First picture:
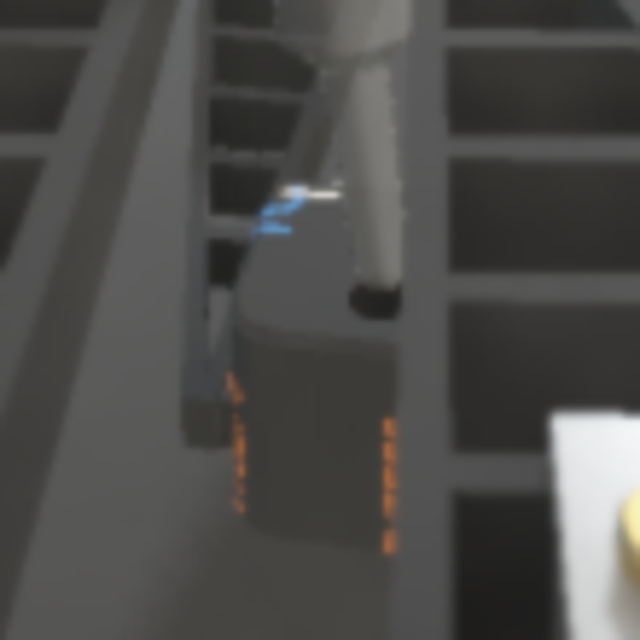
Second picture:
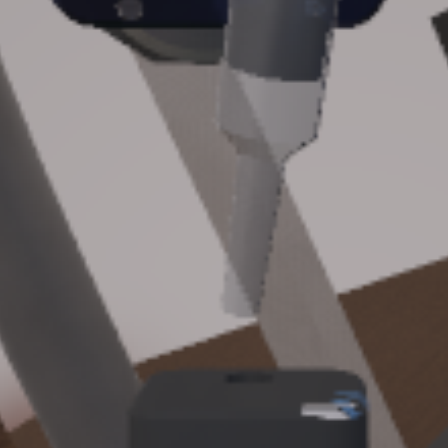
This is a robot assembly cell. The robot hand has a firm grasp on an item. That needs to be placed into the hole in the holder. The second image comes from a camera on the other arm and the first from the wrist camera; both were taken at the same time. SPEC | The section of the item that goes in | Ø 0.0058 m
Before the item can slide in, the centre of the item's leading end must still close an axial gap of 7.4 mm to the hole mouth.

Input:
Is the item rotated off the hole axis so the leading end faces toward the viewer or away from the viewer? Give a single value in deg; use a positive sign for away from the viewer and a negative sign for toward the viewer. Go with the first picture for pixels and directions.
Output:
-13
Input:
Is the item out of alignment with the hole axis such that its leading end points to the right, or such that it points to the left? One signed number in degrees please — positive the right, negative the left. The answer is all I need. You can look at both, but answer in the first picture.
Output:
7
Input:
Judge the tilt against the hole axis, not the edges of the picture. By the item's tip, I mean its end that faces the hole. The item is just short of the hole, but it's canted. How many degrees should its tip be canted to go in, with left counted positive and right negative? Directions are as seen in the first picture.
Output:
+7°
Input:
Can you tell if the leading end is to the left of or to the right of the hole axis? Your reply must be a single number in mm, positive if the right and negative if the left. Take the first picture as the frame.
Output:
0.3
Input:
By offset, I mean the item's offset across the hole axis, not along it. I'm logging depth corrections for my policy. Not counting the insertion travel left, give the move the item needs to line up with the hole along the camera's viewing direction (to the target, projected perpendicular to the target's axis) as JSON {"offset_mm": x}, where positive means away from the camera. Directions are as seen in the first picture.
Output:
{"offset_mm": 5.9}
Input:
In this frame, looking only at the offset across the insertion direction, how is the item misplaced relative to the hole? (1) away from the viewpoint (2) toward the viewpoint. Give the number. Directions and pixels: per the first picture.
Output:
2
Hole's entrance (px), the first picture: [380, 298]
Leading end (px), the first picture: [383, 275]
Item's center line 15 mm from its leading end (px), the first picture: [361, 115]
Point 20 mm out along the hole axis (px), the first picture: [379, 116]
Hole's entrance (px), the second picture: [248, 378]
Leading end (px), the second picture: [240, 309]
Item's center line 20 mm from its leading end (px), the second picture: [262, 152]
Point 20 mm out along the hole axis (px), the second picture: [246, 211]
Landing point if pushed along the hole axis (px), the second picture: [241, 368]
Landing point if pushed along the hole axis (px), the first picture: [384, 342]
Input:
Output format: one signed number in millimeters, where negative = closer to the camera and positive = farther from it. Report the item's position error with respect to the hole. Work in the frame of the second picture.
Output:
5.8
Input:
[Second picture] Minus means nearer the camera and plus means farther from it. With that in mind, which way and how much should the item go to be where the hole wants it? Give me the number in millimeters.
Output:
-5.8 mm
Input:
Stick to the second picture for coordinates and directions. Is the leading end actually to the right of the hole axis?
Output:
No
